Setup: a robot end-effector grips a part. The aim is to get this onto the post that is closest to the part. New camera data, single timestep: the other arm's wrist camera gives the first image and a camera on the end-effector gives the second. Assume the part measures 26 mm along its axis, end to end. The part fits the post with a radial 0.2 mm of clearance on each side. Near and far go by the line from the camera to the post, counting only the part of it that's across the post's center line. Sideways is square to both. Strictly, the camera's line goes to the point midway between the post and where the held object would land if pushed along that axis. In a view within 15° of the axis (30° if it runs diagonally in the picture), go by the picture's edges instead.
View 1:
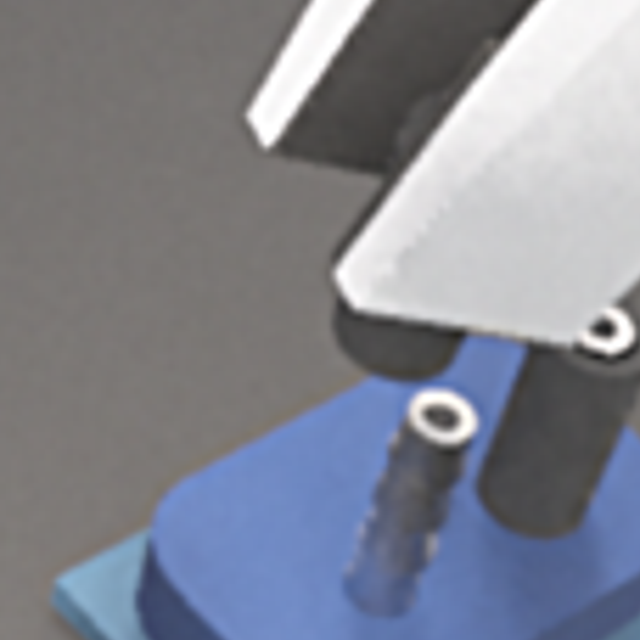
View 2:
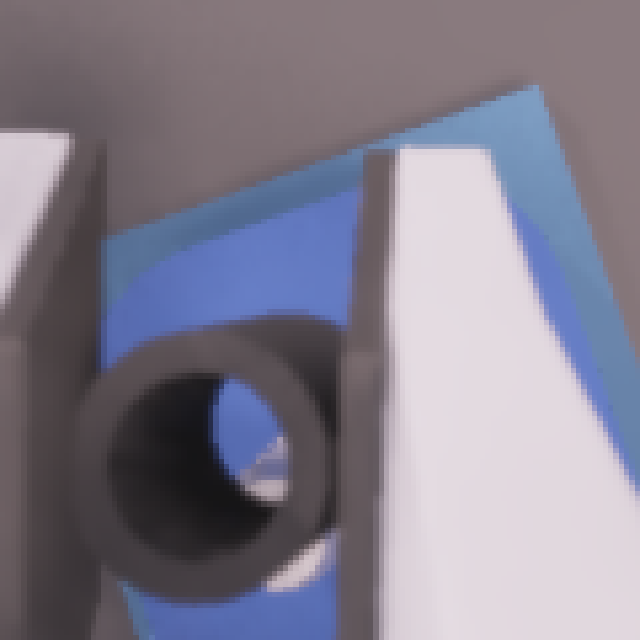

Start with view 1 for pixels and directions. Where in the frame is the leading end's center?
(394, 334)
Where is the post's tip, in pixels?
(442, 416)
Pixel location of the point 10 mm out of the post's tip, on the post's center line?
(468, 343)
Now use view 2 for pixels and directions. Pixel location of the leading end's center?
(289, 423)
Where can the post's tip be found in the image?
(274, 534)
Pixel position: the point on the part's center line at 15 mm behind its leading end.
(239, 446)
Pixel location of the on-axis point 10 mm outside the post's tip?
(257, 555)
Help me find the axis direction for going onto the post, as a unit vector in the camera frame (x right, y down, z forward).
[0.05, 0.21, 0.98]
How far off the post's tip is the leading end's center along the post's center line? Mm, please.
11 mm
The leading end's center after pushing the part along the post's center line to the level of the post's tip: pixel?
(305, 409)
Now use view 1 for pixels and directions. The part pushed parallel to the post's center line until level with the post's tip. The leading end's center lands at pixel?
(367, 414)
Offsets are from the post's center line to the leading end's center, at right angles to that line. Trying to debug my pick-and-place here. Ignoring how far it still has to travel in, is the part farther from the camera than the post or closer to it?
Closer
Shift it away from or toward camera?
Away
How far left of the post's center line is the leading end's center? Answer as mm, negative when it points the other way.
+6
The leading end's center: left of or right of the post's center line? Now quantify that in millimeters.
6 mm left
